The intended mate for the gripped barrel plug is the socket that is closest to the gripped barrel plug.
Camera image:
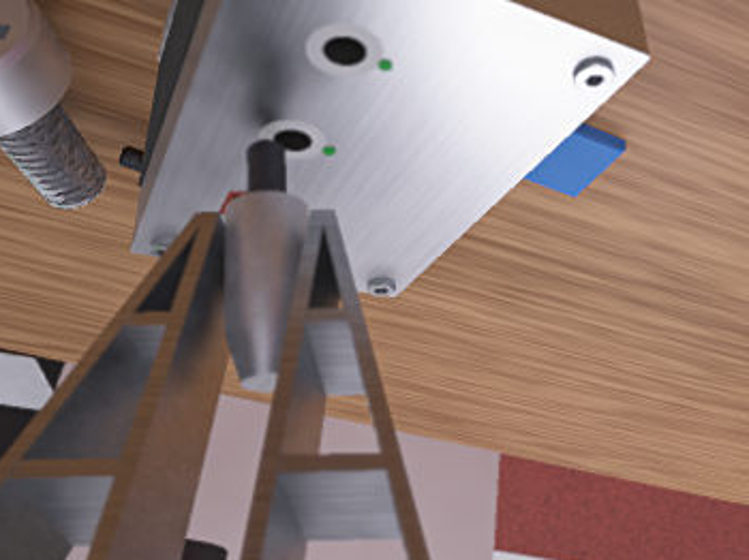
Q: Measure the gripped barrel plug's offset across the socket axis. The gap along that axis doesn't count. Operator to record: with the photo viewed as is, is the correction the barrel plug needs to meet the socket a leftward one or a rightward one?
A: Rightward
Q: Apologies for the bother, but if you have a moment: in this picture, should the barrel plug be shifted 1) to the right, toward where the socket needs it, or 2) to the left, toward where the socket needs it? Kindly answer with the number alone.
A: 1
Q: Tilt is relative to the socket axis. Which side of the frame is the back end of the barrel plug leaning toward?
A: Right
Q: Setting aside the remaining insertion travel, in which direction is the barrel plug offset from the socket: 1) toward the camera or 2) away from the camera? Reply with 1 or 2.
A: 1
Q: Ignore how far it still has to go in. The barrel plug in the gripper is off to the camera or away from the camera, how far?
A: To the camera, 1 mm.
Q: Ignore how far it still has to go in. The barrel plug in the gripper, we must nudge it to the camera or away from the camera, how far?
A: Away from the camera, 1 mm.
